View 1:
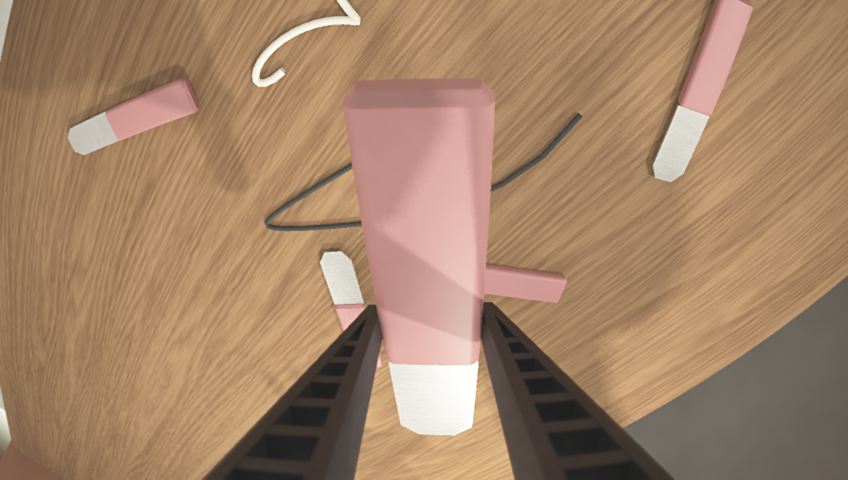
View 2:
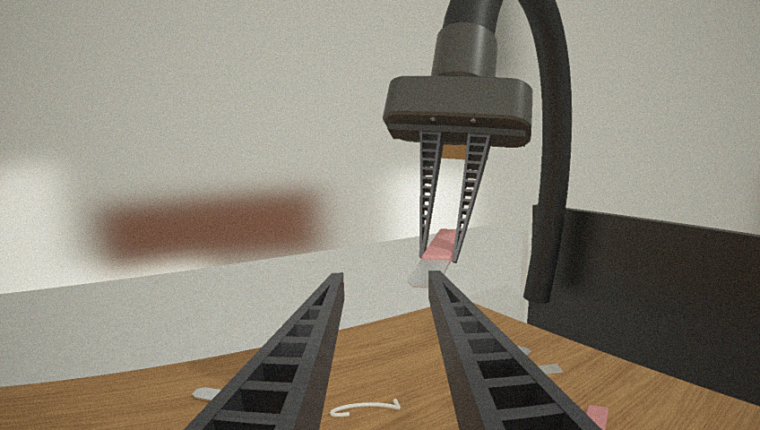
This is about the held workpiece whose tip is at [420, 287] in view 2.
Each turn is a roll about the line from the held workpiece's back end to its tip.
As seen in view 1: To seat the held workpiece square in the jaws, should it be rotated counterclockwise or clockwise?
counterclockwise
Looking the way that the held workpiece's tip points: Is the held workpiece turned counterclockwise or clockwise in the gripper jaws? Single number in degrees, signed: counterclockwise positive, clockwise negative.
-4
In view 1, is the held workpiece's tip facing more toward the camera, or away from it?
away
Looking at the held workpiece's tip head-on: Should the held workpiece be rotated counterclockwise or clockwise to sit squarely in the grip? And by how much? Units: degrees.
clockwise, 4 degrees
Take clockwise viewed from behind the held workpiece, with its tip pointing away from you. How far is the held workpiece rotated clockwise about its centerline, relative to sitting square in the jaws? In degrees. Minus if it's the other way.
4
